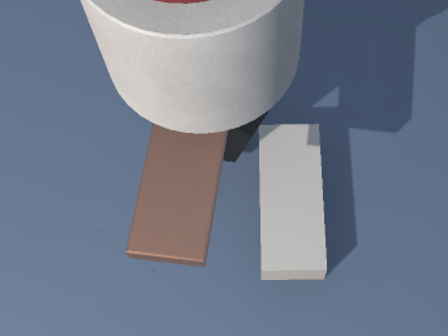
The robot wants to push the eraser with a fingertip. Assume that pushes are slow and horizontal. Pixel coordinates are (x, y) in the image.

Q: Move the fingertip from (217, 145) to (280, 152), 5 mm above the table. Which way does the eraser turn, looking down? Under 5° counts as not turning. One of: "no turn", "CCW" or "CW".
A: CW
